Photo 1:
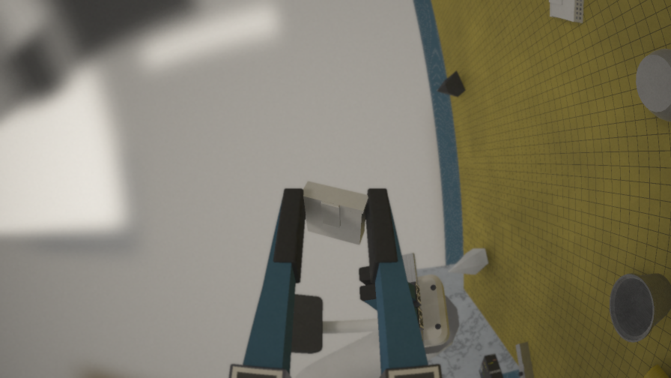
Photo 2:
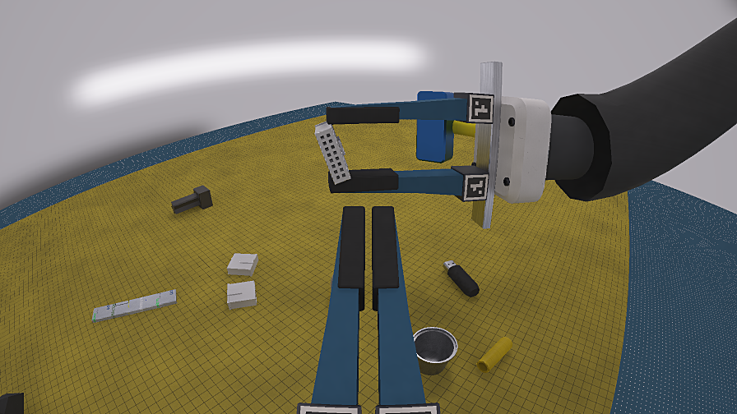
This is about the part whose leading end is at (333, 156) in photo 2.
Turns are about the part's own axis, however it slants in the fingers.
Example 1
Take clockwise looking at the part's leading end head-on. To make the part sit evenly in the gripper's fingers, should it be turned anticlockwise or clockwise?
Clockwise
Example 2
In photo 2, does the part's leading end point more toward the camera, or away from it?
Toward
